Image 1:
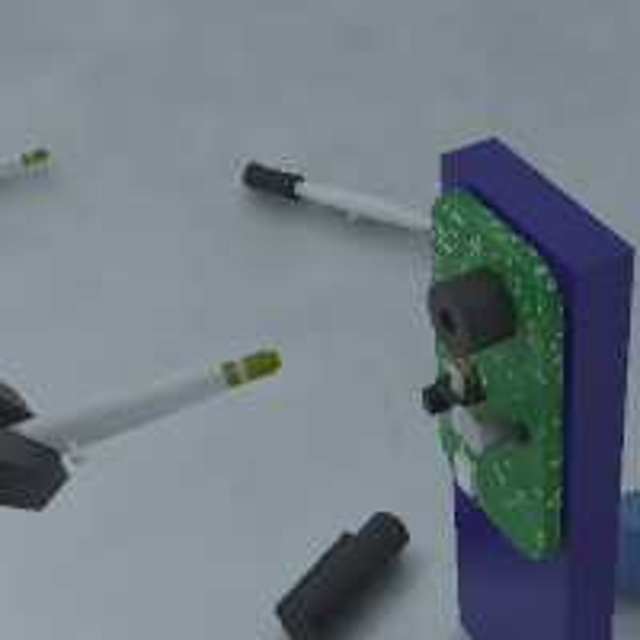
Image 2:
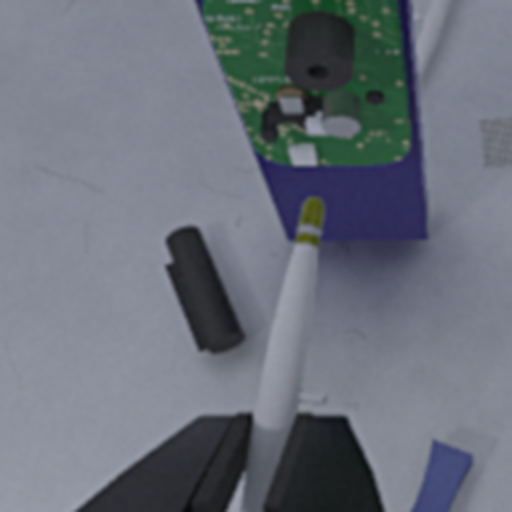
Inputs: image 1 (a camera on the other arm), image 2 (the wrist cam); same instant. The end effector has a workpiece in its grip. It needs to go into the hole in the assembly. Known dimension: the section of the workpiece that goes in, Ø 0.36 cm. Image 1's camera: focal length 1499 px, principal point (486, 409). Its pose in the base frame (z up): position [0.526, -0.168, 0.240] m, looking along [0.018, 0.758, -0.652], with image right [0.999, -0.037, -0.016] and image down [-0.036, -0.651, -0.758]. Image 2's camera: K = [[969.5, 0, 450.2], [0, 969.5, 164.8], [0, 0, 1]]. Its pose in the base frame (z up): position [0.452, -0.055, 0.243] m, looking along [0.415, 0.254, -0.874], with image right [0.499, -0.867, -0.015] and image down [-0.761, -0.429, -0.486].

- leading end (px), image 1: (278, 358)
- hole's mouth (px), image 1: (447, 321)
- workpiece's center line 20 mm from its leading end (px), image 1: (142, 404)
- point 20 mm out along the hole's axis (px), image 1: (332, 366)
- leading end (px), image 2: (315, 200)
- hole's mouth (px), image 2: (318, 72)
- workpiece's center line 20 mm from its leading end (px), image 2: (292, 321)
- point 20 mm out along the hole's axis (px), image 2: (310, 170)
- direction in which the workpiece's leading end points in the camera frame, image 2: [0.10, -0.89, 0.45]
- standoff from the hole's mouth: 29.3 mm
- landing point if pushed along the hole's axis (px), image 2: (326, 48)
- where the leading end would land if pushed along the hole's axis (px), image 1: (453, 292)
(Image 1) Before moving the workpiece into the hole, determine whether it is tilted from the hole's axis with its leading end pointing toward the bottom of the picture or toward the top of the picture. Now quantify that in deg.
2.2° down
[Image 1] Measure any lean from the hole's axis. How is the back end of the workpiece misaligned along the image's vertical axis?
Tilted up
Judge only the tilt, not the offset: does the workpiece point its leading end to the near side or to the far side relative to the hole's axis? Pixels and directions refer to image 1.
near side
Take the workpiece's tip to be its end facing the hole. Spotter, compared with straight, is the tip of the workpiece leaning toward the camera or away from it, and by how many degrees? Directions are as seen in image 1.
Toward the camera, 5.9°
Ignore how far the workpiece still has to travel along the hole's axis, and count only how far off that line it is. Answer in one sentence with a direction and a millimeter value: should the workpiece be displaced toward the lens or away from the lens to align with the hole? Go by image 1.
It should be displaced 6.4 mm away from the lens.
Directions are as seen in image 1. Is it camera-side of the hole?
Yes.
